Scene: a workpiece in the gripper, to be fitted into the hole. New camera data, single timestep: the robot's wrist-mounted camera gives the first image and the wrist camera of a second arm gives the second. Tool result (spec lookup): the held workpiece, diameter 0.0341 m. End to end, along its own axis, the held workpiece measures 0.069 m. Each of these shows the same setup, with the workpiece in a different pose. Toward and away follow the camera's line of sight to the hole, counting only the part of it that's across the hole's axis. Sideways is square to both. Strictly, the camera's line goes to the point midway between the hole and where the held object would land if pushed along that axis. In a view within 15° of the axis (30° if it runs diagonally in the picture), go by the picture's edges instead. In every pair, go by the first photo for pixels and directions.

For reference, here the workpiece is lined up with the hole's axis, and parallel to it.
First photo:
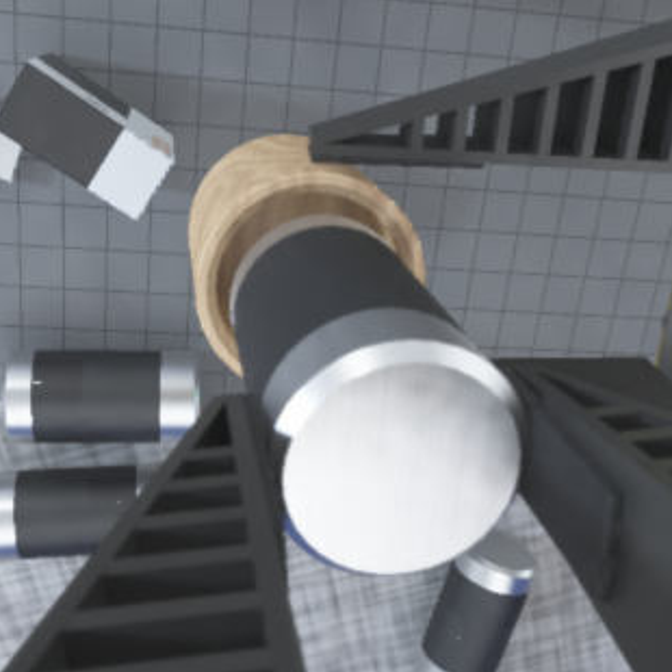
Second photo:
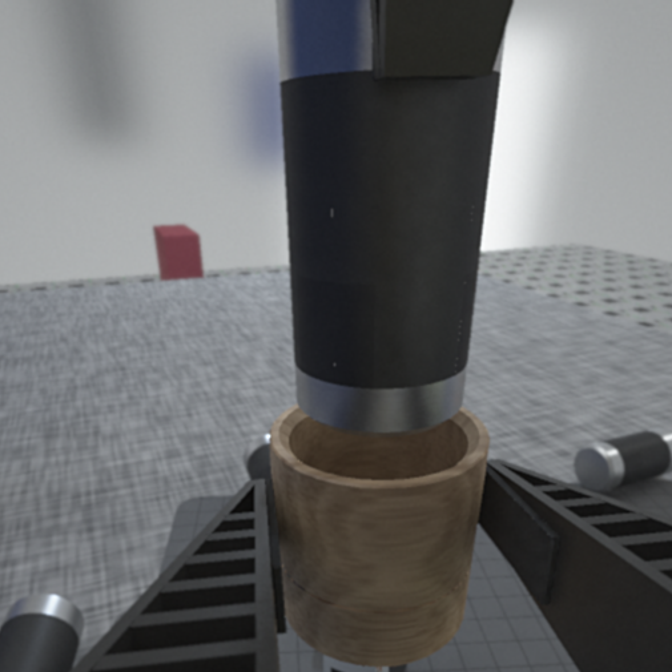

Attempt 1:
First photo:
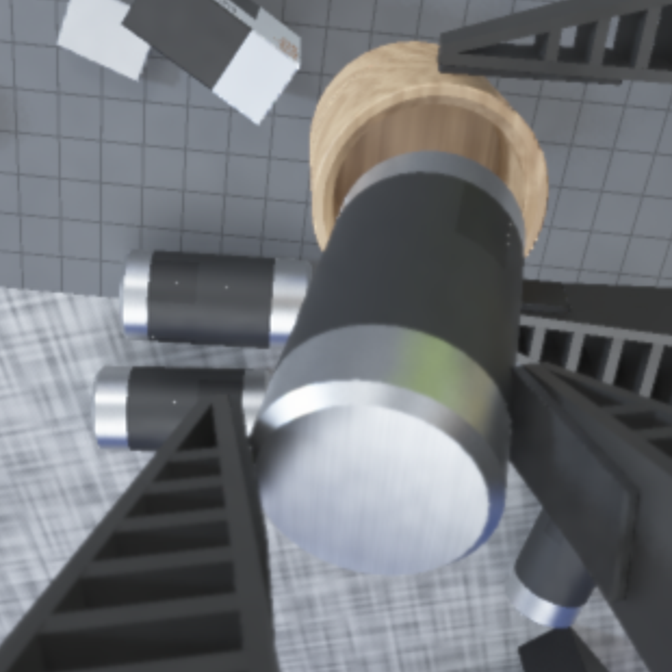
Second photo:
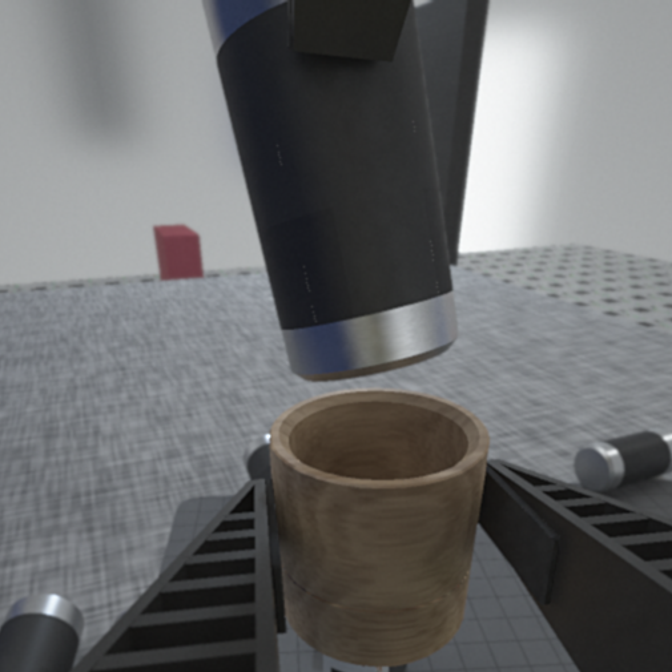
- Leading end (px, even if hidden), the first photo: x=430, y=233
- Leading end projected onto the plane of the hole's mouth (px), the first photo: x=421, y=208
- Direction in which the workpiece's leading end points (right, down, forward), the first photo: [0.25, -0.62, 0.75]

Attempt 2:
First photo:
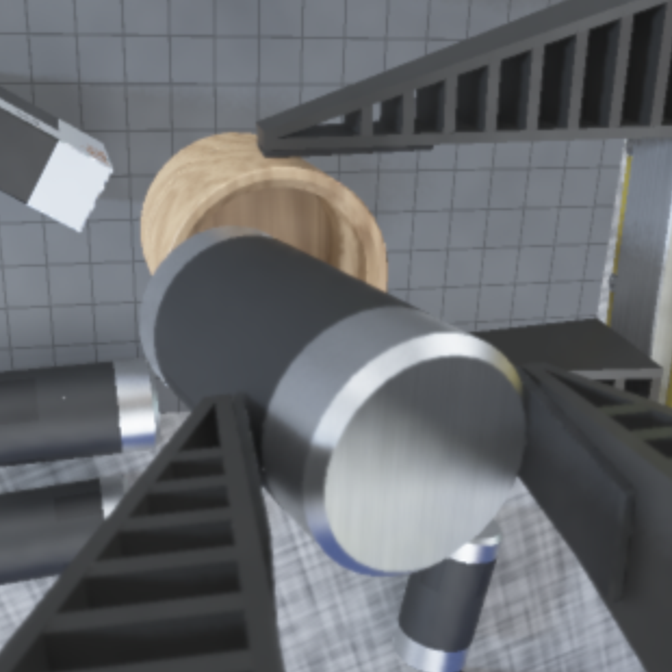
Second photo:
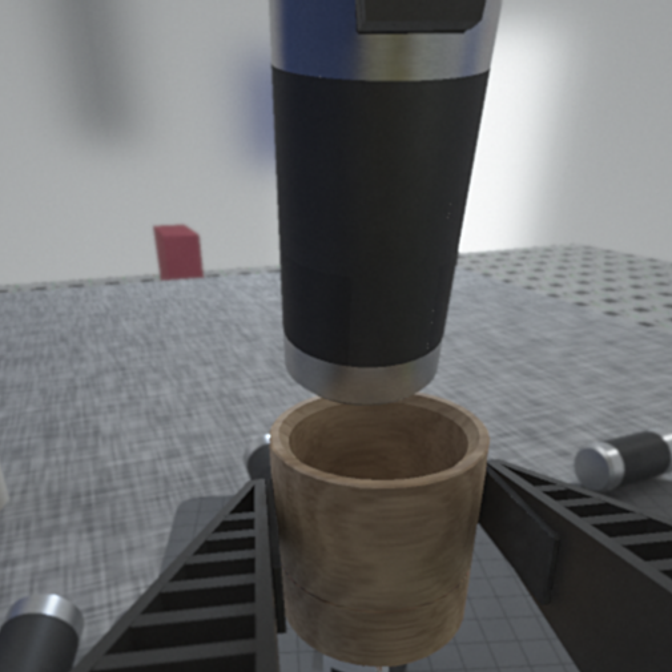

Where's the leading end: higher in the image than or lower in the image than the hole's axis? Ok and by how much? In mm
Lower, 1.8 mm
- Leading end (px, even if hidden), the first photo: x=222, y=313
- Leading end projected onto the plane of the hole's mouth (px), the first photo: x=214, y=298
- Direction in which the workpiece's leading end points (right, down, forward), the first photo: [-0.43, -0.36, 0.83]

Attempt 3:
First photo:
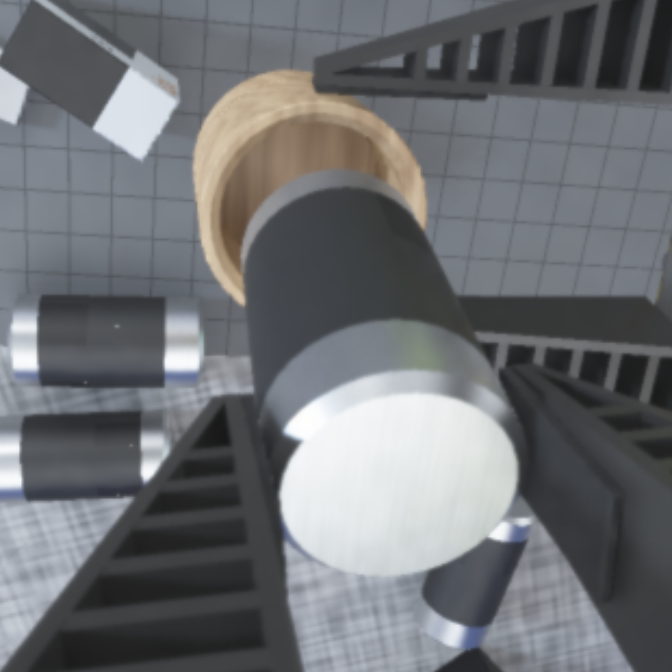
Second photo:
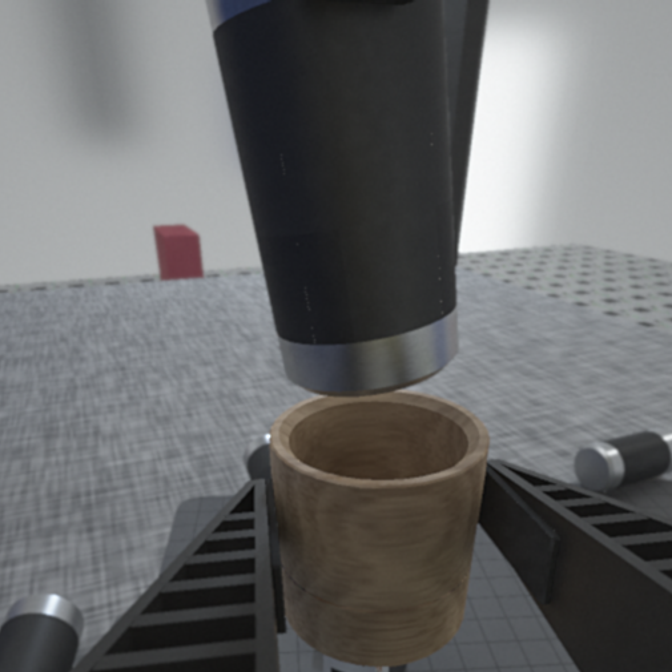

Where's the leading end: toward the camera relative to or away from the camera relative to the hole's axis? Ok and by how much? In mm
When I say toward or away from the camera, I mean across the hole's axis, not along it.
Away, 2.1 mm
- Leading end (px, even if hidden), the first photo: x=330, y=252
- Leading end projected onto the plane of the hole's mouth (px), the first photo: x=319, y=230
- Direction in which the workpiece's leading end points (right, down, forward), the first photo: [-0.07, -0.57, 0.82]

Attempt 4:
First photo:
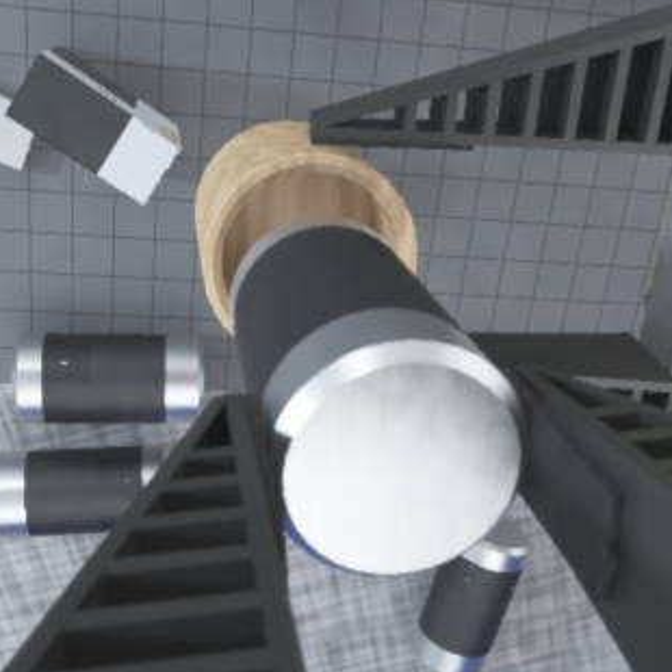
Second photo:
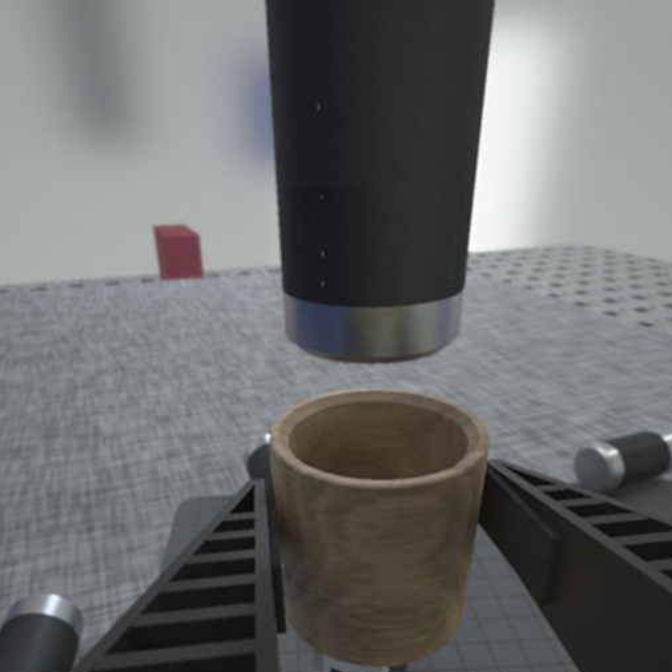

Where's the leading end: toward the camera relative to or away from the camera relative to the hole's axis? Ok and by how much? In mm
Away, 0.3 mm
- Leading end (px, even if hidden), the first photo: x=316, y=299
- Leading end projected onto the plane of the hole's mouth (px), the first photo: x=302, y=271
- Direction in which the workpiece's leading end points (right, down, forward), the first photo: [-0.11, -0.41, 0.90]
